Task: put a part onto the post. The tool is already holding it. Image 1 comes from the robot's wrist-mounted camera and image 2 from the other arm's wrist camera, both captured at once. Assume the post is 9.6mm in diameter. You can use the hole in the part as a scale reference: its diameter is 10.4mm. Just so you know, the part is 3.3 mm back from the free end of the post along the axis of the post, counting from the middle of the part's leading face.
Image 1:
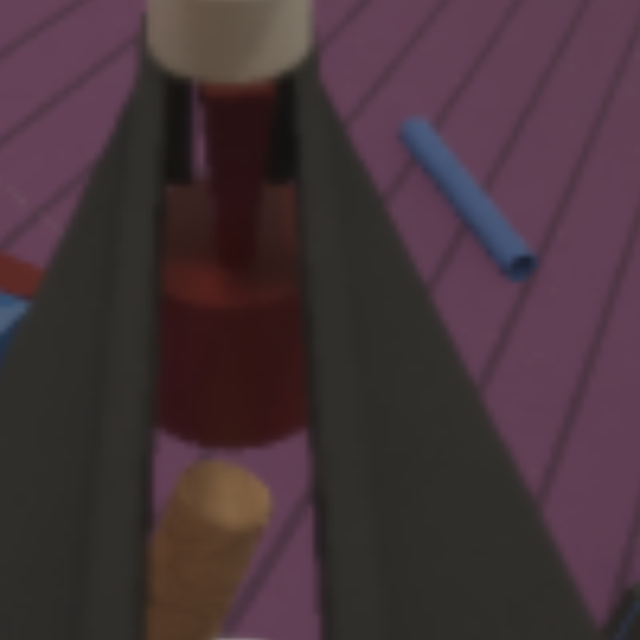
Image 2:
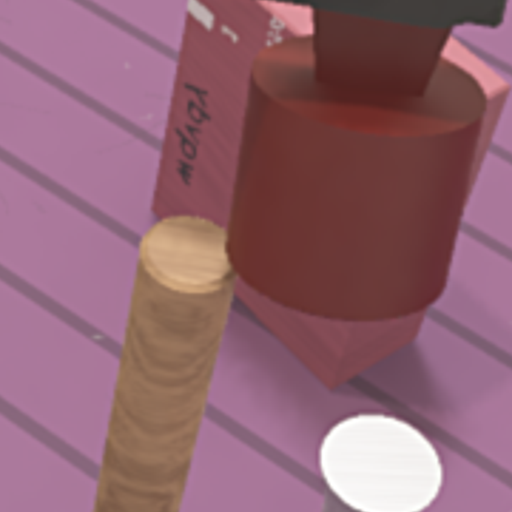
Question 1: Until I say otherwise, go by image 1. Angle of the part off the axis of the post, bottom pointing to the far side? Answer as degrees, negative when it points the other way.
+9
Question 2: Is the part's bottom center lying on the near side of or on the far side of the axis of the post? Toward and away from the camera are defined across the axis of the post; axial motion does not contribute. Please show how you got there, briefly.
Image 1: bottom at [232, 381], post at [227, 490]
Image 2: bottom at [335, 262], post at [191, 249]
Let g be the gap along the axis, d the offset away from image 1's camera, and s the offset to the right in image 1
s ≈ -3.5 mm
In image 1 it looks 10.5 mm out along the axis: 0.78 g + 0.62 d + 0.01 s = 10.5
In image 2 it looks 13.2 mm across the axis (right is positive): 0.95 d - 0.32 s = 13.2
Solving: g = 3.4 mm, d = 12.7 mm
Answer: far side
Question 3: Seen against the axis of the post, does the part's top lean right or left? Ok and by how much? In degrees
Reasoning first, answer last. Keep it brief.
Bottom at [232, 381]
30 mm back along its center line: [230, 136]
If it were straight, that would be at [328, 132]
The difference has a component of 88.7 px left
At about 10.91 px/mm, that's 88.7 / 10.91 = 8.1 mm
Its top leans asin(8.1 / 30) = 16° that way, so its bottom points right
Answer: left, 16°
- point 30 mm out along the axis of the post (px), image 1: [329, 238]
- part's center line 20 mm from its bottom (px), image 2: [372, 65]
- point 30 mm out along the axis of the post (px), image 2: [242, 9]
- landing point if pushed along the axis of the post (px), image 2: [328, 285]
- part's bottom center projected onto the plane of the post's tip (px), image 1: [223, 405]
